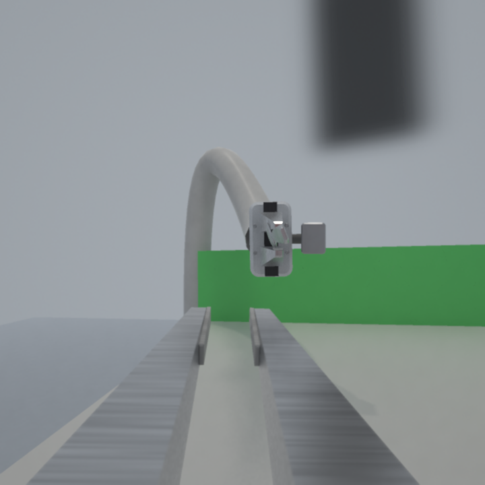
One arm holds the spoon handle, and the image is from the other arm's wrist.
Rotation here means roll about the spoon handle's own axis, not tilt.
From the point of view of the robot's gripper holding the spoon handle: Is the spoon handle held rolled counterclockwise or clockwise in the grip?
clockwise
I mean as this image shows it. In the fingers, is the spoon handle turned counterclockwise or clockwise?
counterclockwise
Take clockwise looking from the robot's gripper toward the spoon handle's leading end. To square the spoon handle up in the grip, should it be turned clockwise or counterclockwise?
counterclockwise
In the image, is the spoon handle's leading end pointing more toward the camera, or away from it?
toward
